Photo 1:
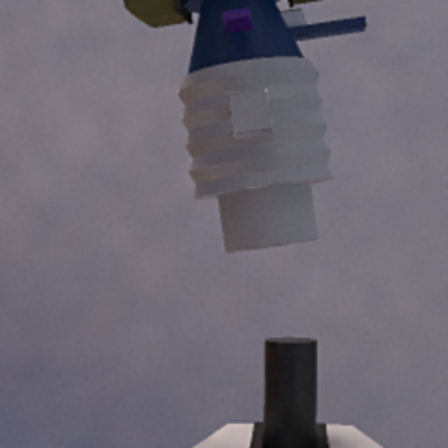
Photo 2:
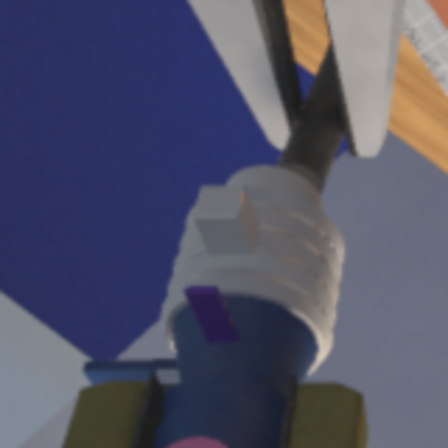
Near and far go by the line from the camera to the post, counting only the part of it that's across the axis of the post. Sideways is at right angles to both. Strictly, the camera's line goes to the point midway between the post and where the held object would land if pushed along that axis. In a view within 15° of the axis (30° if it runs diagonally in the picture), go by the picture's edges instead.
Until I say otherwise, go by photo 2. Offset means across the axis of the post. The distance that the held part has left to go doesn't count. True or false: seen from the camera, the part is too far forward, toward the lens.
True

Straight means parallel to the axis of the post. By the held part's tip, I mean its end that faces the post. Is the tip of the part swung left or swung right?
It's swung left.

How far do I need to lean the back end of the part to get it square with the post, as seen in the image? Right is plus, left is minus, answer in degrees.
-7.6°

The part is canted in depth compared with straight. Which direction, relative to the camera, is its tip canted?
Away from the camera

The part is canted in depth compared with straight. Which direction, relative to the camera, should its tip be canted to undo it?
Toward the camera

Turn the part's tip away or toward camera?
toward
